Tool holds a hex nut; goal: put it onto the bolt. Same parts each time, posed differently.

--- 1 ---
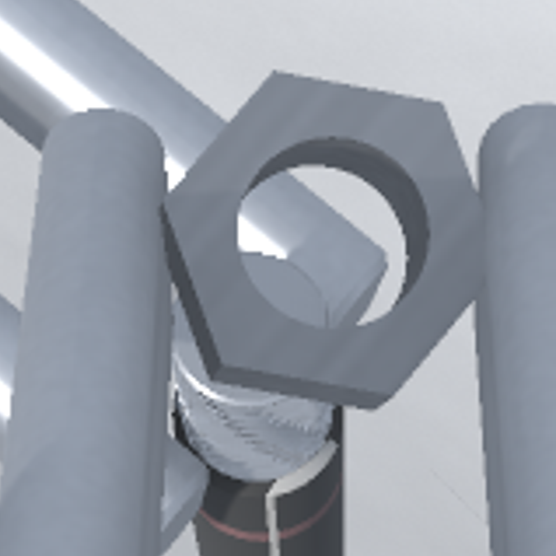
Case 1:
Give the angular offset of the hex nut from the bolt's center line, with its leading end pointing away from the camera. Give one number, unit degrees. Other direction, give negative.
9

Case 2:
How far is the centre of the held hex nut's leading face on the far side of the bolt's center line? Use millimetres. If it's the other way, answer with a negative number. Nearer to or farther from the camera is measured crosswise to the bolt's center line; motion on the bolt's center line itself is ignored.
0
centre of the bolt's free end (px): (249, 327)
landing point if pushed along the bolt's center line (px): (317, 316)

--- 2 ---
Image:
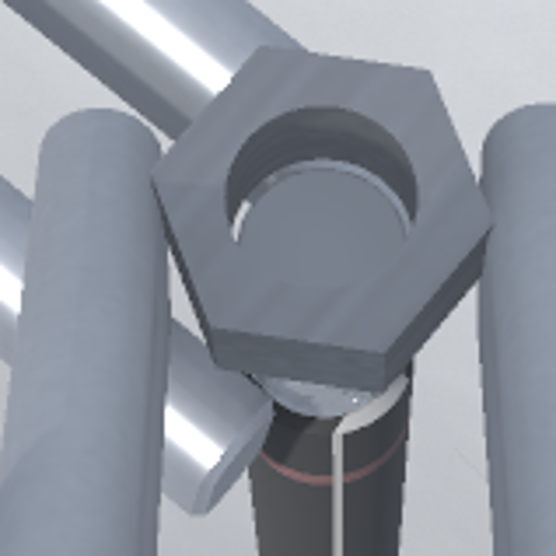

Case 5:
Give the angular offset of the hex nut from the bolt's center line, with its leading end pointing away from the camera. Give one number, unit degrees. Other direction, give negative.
0

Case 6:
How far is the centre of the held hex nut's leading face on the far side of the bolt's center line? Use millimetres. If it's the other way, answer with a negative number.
0
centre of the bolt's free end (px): (322, 247)
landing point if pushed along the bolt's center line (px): (322, 247)

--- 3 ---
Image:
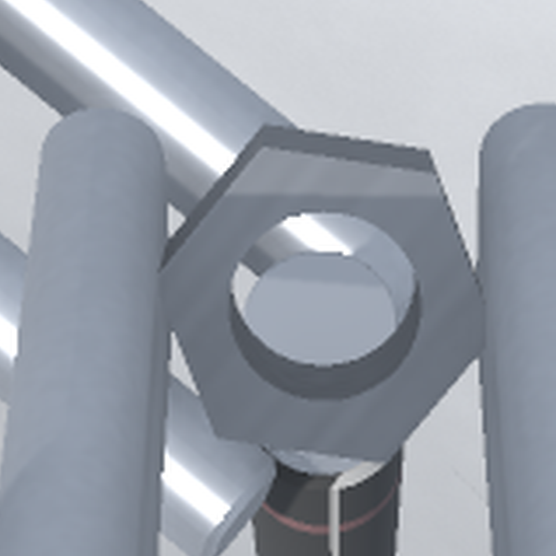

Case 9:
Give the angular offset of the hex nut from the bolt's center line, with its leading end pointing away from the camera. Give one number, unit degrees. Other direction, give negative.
29

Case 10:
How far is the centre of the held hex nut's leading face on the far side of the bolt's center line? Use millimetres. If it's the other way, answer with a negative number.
-1
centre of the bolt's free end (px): (320, 323)
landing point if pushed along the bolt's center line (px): (324, 349)

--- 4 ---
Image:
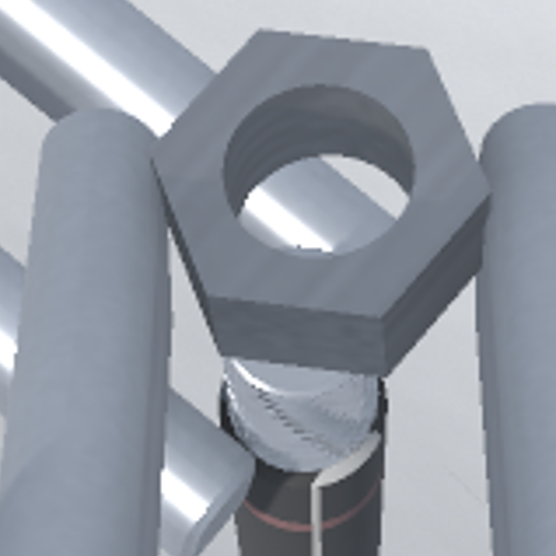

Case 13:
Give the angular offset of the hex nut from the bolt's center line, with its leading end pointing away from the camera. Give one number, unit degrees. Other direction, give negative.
-7

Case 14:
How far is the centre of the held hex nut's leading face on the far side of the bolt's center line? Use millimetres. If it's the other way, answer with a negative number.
0
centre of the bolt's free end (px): (298, 319)
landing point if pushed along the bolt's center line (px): (328, 317)

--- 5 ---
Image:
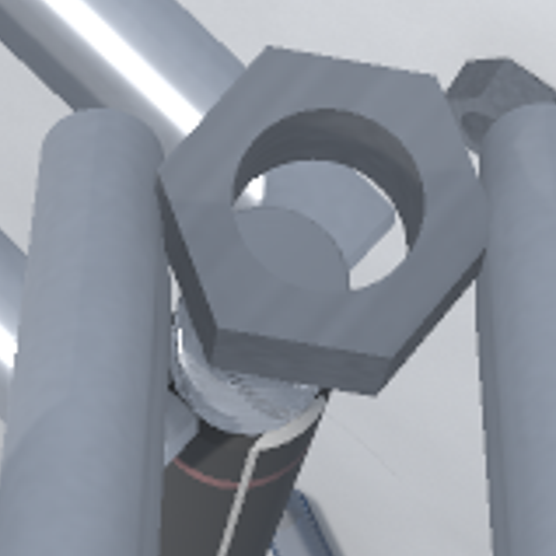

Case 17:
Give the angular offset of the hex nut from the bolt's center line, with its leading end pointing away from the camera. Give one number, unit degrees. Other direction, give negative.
-2

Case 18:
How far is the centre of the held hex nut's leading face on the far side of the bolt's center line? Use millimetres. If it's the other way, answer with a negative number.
1
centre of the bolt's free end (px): (267, 285)
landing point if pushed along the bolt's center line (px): (308, 269)

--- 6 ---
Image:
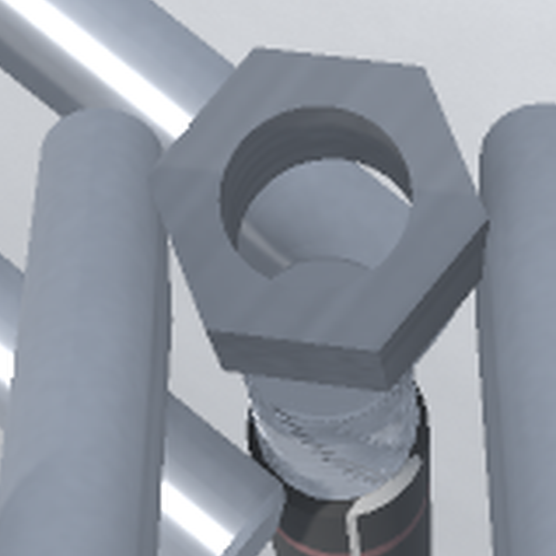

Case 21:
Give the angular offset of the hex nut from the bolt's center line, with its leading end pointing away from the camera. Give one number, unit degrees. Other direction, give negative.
0

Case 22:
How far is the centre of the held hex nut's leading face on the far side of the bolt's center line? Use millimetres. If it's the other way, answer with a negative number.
4
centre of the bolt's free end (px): (325, 337)
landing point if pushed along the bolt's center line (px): (329, 252)

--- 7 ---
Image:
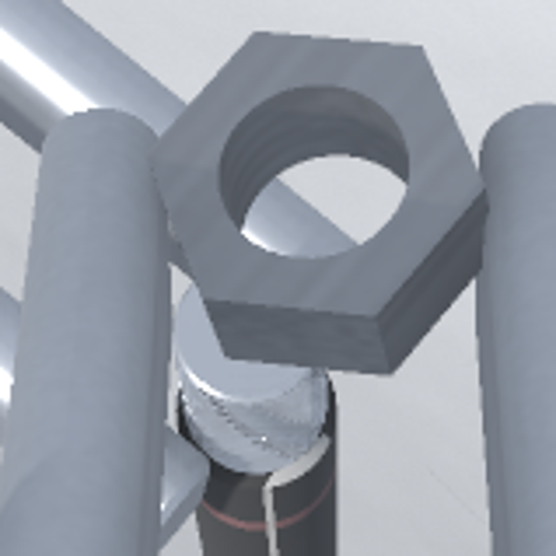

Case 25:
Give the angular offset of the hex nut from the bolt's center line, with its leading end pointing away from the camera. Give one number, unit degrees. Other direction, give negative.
-7

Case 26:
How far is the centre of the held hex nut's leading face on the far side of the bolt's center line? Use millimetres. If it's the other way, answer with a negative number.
-2
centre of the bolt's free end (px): (247, 329)
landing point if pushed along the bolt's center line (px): (333, 361)

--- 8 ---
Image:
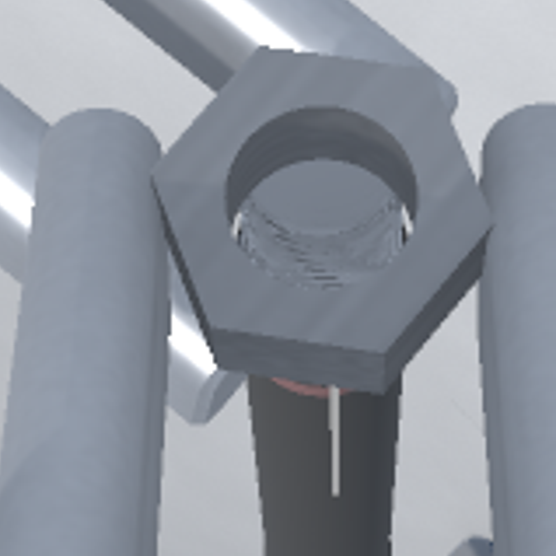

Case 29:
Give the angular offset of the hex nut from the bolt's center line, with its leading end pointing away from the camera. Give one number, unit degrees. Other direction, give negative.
-1

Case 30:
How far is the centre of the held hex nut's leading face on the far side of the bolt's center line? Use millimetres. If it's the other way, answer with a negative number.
-5
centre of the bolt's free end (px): (320, 153)
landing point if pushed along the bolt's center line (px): (322, 258)
